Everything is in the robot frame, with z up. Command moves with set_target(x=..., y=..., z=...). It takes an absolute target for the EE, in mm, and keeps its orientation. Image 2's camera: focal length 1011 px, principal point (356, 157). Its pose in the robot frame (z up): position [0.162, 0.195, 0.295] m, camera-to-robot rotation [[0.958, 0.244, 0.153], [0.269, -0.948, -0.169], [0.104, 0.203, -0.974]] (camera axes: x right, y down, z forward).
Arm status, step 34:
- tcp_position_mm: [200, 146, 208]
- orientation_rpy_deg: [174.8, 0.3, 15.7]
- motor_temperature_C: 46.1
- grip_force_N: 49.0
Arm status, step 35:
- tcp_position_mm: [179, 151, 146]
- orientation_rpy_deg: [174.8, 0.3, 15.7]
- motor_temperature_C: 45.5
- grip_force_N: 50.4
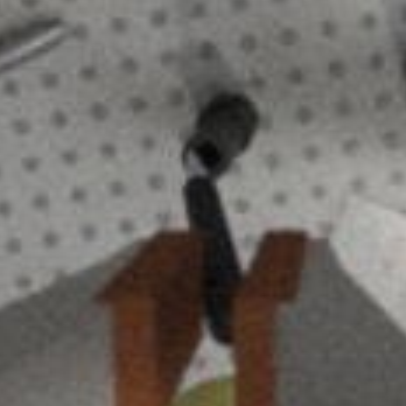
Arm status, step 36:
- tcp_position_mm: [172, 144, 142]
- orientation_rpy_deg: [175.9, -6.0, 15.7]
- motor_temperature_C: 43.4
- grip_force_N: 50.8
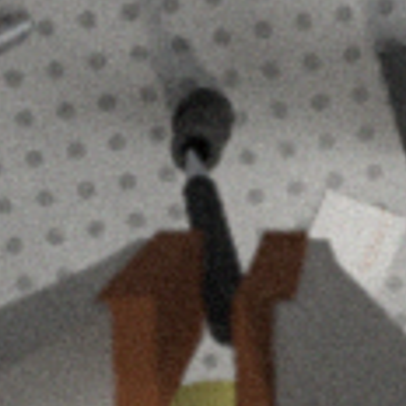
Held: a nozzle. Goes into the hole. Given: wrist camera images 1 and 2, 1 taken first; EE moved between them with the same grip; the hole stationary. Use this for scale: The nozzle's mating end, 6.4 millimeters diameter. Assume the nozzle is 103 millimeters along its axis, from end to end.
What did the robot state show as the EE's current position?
[172, 144, 142]

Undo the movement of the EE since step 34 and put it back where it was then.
set_target(x=200, y=146, z=208)

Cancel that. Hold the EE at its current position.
set_target(x=172, y=144, z=142)

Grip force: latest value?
50.8 N
